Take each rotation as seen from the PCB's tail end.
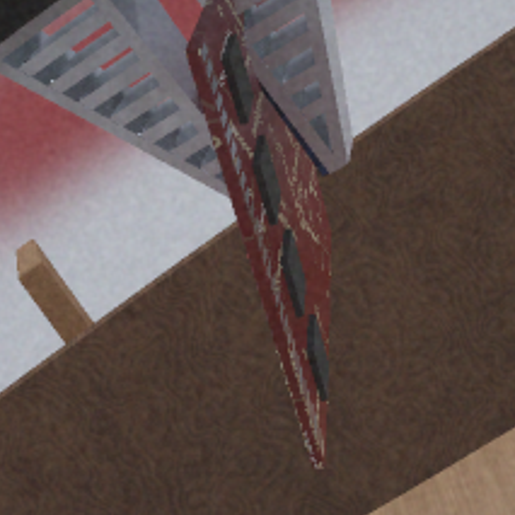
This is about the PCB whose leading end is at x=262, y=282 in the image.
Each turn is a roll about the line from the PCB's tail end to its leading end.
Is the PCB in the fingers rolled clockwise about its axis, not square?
no

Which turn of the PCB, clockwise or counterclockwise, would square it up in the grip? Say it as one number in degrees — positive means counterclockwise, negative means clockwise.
-20.3

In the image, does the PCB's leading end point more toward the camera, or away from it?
toward
